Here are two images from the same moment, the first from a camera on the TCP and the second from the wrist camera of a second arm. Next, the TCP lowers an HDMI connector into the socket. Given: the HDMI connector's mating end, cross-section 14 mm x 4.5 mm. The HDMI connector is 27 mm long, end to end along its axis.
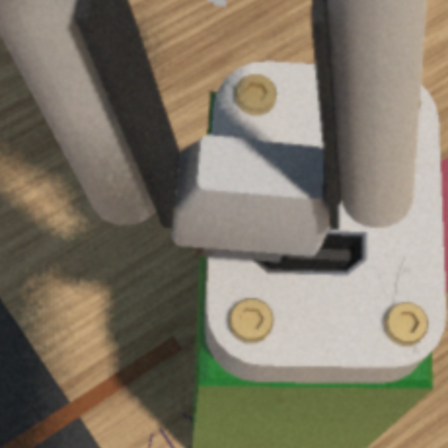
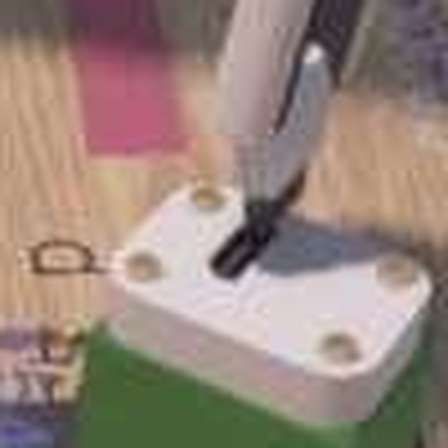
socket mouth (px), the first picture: [307, 252]
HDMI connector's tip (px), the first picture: [241, 242]
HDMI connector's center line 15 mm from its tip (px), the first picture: [252, 204]
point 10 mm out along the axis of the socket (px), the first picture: [316, 227]
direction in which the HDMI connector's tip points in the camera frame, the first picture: [-0.22, 0.32, 0.92]
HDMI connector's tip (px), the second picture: [269, 211]
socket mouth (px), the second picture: [240, 249]
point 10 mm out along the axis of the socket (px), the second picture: [247, 196]
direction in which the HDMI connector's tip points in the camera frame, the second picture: [0.03, 0.79, 0.61]
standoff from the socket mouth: 1.8 mm
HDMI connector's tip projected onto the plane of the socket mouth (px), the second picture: [268, 220]
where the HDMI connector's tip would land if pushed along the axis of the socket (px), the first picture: [240, 247]

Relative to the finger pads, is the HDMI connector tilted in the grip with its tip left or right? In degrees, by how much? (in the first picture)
11° left

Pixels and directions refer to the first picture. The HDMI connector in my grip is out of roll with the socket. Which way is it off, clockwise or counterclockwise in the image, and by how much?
Clockwise, by 2°.

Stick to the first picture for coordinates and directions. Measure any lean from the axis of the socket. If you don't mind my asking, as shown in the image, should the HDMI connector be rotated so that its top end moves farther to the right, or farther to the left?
Its top end should move 2° farther to the left.

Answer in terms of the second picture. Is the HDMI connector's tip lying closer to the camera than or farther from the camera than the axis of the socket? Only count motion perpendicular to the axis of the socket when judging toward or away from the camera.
farther

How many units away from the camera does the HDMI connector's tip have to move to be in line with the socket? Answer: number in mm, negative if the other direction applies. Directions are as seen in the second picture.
-7.9
